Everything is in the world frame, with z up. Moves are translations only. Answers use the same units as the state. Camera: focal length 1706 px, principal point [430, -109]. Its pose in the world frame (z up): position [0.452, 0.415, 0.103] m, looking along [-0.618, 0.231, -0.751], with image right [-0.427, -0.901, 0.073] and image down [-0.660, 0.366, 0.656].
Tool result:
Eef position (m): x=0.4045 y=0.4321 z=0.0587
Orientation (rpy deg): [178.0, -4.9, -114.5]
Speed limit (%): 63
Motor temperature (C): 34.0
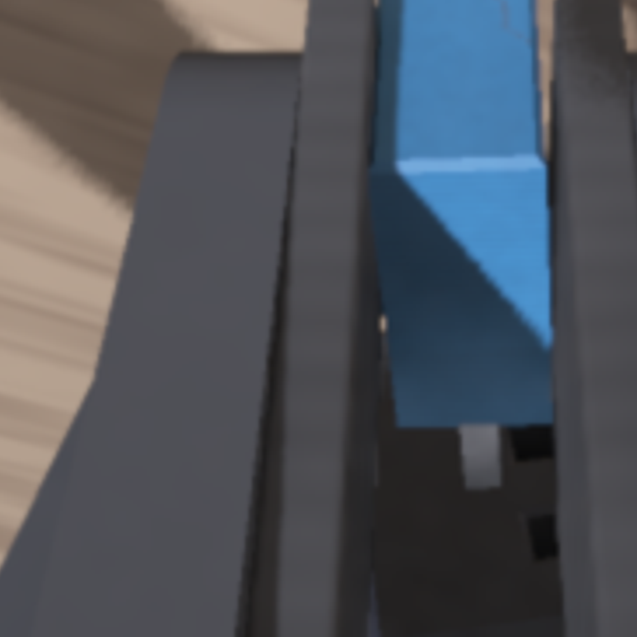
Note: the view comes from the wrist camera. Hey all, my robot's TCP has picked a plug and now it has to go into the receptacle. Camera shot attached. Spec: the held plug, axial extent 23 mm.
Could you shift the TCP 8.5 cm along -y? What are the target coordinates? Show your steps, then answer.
Now at x=0.4045 y=0.4321 z=0.0587
Move by x=0.0000 y=-0.0850 z=0.0000
x: 0.4045 + 0.0000 = 0.4045
y: 0.4321 - 0.0850 = 0.3471
z: 0.0587 + 0.0000 = 0.0587
Answer: x=0.4045 y=0.3471 z=0.0587
